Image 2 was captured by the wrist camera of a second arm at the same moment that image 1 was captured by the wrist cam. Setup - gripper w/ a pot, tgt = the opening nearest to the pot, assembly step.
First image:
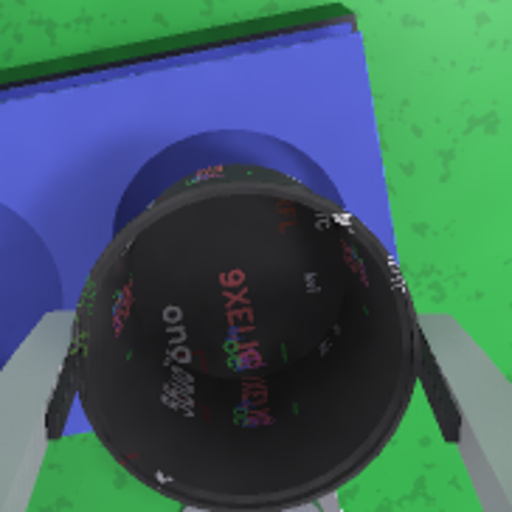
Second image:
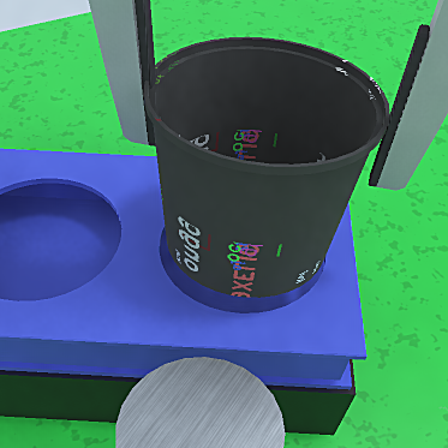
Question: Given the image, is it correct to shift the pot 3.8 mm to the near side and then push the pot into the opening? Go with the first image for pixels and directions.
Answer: Not yet. Swing the pot's rear end 5° to the far side, pivoting on its leading end. Then make that move, and guide it straight in.
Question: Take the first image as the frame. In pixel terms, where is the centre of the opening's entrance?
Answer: (231, 246)
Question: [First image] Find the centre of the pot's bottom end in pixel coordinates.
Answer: (238, 274)
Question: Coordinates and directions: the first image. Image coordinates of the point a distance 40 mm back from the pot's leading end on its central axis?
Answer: (244, 340)
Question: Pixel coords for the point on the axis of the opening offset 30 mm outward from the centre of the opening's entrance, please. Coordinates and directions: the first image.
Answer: (231, 299)
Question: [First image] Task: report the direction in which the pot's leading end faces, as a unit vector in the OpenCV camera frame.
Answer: [0.00, -0.15, 0.99]
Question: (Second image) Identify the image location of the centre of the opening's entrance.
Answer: (242, 245)
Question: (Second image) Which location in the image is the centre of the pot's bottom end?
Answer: (246, 238)
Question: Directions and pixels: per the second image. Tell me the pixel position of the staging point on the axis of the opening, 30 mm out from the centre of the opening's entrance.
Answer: (249, 170)
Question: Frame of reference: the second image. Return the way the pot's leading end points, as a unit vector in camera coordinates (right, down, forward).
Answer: [-0.06, 0.60, 0.80]
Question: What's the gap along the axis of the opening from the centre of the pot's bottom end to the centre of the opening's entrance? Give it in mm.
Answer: 7.6 mm
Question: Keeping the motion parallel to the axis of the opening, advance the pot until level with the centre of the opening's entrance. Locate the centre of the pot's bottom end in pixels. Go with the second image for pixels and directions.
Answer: (244, 254)
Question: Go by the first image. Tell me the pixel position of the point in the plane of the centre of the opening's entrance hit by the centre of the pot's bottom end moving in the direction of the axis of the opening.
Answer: (237, 261)
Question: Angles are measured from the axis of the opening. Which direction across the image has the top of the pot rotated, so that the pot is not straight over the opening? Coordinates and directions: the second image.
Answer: Right
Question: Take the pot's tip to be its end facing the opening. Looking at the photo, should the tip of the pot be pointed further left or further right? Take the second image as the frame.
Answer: It should be pointed further right.
